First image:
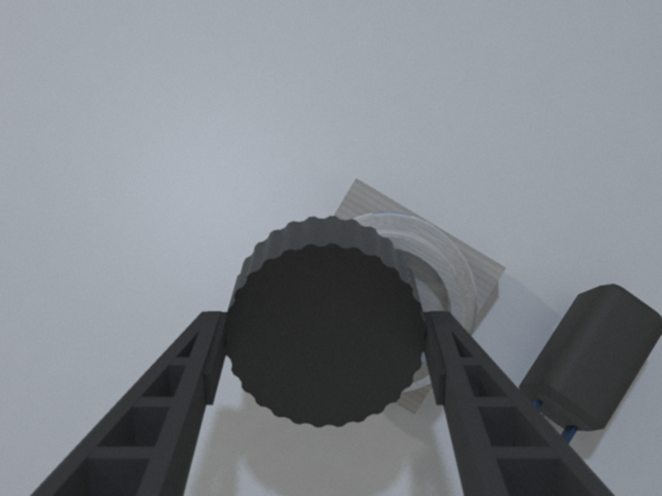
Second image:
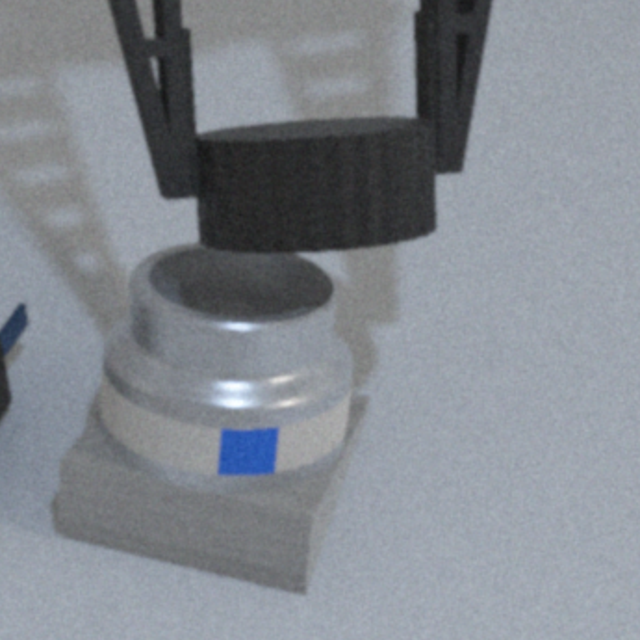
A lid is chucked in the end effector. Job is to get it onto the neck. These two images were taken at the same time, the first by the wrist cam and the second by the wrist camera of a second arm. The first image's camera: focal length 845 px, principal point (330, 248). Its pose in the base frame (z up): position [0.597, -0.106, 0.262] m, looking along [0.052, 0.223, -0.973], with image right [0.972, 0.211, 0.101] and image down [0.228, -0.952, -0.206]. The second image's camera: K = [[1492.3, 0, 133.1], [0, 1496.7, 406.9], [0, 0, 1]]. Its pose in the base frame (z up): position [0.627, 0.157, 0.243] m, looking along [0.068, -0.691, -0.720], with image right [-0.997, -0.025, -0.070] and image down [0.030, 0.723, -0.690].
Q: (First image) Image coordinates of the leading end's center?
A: (325, 303)

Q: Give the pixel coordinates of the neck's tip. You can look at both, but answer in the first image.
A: (385, 312)

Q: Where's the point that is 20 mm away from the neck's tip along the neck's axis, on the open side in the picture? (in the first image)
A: (386, 324)

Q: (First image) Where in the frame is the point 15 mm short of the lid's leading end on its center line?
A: (325, 328)

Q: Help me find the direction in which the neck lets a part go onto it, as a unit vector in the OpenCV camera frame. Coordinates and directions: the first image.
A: [0.06, -0.07, 1.00]

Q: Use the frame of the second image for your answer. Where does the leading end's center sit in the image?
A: (316, 234)

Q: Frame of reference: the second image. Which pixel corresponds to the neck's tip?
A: (233, 280)

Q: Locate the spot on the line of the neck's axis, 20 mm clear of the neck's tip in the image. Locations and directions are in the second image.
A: (240, 185)

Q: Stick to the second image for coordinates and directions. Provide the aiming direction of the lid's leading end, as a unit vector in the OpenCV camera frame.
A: [0.07, 0.97, 0.25]

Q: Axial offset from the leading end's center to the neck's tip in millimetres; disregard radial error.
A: 10.7 mm

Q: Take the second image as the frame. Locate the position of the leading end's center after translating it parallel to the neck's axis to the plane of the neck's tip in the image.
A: (311, 284)

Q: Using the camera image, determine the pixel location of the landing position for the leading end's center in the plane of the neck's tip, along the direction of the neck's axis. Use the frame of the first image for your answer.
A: (328, 298)

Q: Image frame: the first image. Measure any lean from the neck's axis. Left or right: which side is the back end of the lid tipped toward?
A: Right

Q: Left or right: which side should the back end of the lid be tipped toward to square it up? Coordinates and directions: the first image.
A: Left

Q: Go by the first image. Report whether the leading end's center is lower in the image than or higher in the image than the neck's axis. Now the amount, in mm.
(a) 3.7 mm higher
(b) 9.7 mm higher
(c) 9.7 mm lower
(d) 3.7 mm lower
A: a

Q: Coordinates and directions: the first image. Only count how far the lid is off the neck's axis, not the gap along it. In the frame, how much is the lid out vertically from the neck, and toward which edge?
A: 3.7 mm, toward the top edge

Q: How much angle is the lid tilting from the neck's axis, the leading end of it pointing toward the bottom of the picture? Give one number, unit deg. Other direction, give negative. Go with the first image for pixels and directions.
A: -16

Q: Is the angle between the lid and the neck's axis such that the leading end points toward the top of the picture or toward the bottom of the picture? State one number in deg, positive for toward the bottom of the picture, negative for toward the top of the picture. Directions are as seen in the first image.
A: -16
